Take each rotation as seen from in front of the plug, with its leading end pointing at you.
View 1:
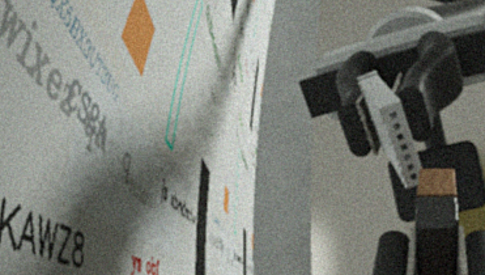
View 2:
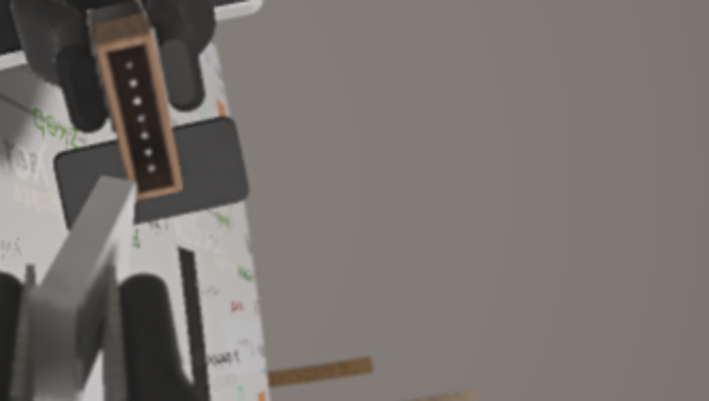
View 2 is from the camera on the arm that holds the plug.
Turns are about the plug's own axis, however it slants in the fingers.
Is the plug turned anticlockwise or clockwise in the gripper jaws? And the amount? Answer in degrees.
0°
